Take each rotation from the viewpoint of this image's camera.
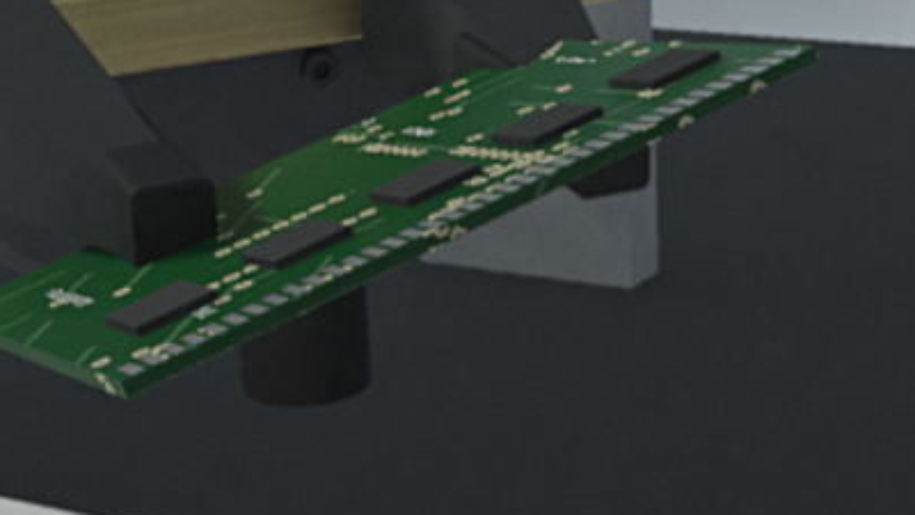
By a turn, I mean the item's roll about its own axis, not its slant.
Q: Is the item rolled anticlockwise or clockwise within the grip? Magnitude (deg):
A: 13.5° anticlockwise
